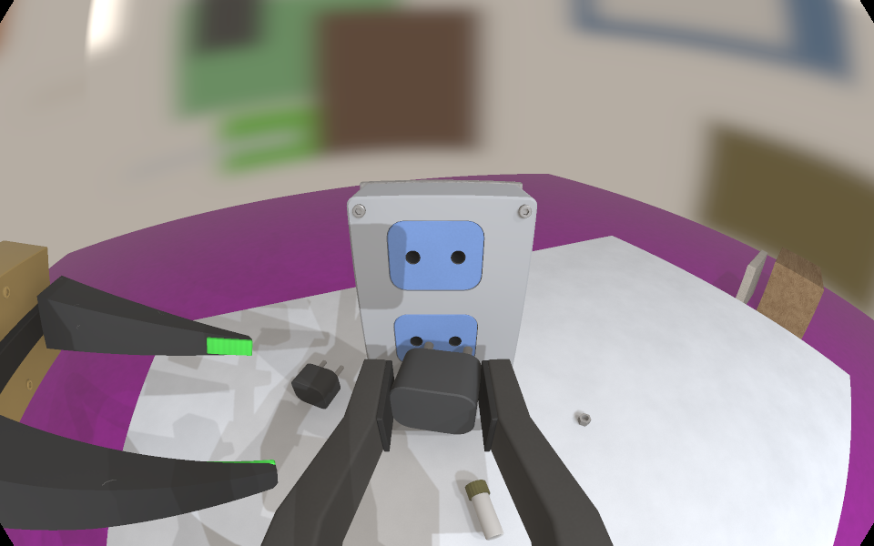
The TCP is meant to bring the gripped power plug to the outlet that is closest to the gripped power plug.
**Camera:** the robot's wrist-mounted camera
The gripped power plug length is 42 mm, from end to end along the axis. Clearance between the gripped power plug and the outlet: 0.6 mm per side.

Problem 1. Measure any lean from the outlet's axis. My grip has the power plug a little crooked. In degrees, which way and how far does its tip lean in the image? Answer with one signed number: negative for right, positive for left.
-11°
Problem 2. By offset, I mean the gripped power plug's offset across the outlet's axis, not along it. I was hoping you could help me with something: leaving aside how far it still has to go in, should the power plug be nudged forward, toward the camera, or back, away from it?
forward
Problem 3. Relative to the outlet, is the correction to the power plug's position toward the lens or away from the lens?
Toward the lens
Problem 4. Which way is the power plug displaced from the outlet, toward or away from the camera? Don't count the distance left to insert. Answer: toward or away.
away
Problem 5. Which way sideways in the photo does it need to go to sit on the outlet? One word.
left
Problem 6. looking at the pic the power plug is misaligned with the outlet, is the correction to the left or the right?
to the left
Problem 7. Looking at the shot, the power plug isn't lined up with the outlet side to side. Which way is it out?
Right
